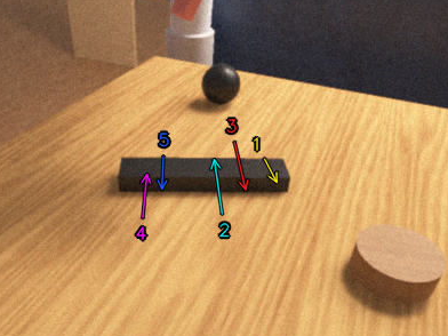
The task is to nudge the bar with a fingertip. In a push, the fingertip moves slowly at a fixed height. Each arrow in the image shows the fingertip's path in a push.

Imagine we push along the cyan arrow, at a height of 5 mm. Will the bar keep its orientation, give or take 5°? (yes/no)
no
